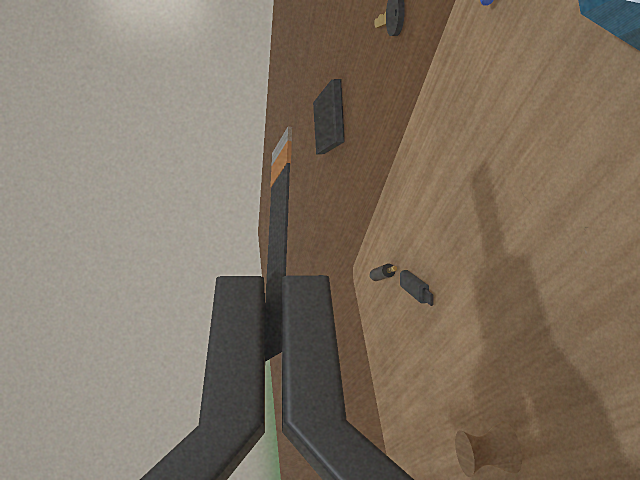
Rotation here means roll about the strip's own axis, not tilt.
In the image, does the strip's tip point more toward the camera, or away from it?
away
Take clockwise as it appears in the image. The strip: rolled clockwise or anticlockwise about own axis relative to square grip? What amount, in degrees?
17° clockwise
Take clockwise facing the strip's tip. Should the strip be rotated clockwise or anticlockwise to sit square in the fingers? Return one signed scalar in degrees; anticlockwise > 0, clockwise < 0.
-17
